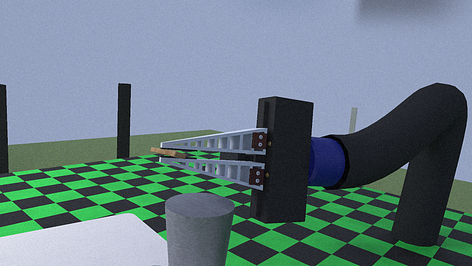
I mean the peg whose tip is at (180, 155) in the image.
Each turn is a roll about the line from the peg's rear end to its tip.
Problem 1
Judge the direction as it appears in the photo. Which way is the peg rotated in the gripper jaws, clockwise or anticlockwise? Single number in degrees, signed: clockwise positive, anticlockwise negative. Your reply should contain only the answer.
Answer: 12

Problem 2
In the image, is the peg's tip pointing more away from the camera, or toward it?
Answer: toward

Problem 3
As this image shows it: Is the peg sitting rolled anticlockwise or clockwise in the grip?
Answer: clockwise
